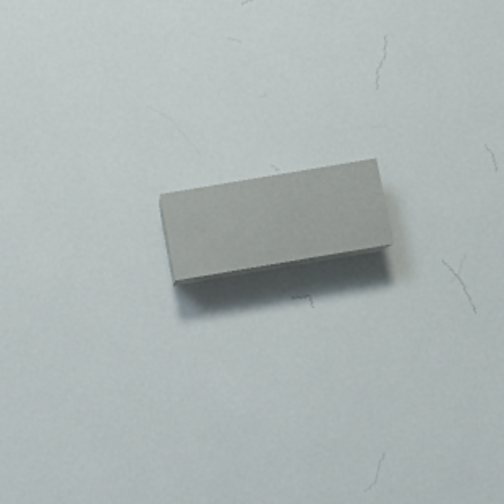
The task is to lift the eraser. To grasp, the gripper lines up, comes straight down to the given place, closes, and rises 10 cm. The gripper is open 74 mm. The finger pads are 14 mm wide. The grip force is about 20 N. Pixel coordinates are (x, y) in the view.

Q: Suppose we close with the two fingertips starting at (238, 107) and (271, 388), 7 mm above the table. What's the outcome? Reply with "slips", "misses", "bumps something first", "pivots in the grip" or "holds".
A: holds
